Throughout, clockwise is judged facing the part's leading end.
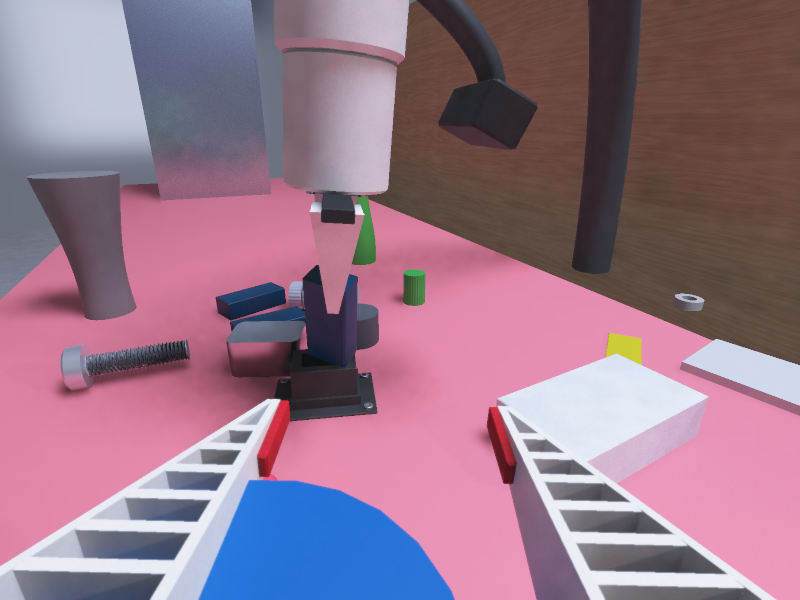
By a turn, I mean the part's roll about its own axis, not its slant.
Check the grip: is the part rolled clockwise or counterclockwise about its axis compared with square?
Counterclockwise
